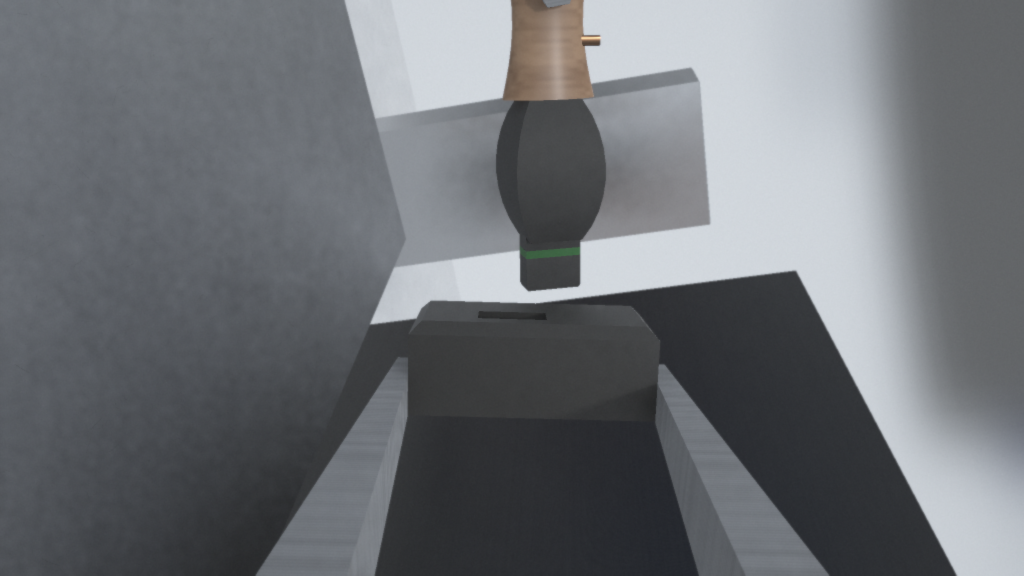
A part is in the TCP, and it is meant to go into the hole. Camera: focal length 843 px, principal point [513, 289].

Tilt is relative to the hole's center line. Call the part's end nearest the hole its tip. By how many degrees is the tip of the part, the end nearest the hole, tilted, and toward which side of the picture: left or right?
3° to the right
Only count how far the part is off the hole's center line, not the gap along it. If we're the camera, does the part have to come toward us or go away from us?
toward us
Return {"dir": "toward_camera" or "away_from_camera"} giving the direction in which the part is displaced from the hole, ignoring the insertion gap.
{"dir": "away_from_camera"}
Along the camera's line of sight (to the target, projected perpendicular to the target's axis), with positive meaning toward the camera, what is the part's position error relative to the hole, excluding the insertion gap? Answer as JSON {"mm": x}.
{"mm": -22.5}
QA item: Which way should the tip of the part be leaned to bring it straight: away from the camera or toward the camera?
The tip should be leaned 7° toward the camera.
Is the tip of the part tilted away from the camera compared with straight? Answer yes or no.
yes
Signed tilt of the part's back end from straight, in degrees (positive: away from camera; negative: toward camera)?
-7°
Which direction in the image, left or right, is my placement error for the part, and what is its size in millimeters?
Right, 6.9 mm
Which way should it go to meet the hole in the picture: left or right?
Left
